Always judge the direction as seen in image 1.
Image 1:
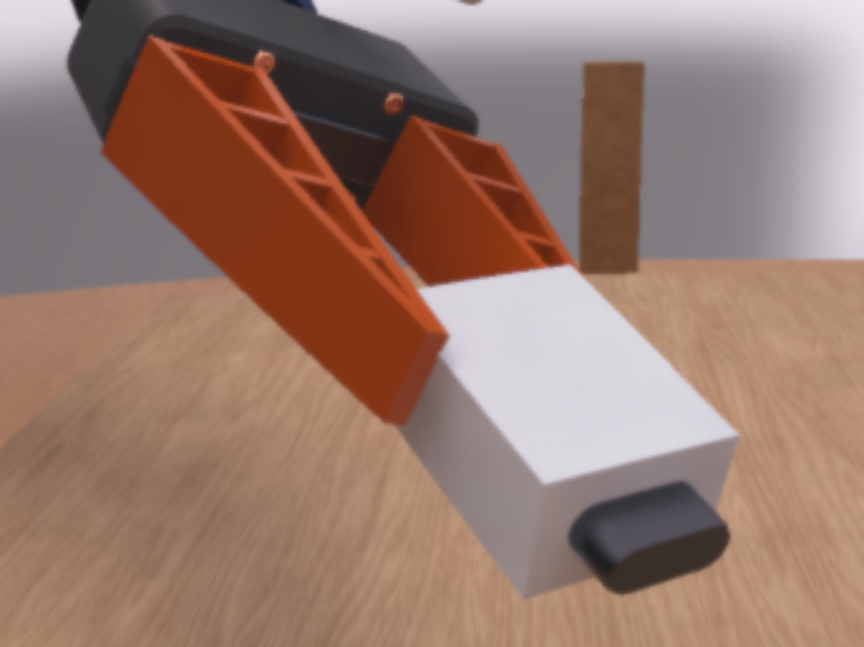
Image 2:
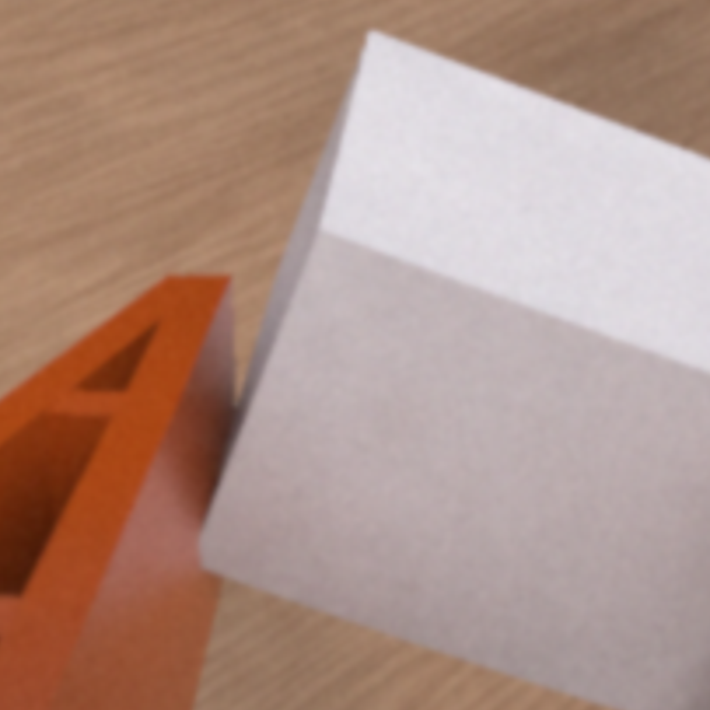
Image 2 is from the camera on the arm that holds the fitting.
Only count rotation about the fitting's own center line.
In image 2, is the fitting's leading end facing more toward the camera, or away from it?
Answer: away
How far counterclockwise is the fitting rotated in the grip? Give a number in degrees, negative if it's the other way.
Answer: +21
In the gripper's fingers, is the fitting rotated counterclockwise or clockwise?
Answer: counterclockwise
